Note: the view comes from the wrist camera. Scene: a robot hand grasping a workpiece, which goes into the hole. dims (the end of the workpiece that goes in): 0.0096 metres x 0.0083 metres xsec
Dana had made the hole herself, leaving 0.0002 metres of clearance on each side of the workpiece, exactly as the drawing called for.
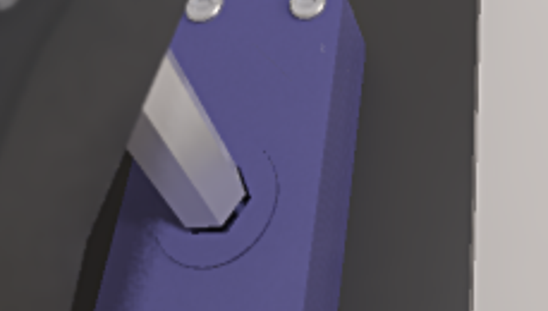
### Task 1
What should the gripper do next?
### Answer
Swing the workpiece's back end 6.7 deg down in the image, pivoting on its tip. Then slide it straight in.

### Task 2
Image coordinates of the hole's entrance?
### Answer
(216, 199)

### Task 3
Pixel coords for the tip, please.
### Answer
(212, 196)

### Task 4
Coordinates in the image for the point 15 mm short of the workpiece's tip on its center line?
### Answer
(184, 153)

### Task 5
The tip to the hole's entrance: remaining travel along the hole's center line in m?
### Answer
0.0024 m

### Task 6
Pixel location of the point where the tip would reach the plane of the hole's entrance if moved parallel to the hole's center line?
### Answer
(216, 200)

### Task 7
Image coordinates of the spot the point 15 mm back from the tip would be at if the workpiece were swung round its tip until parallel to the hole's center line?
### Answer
(180, 167)
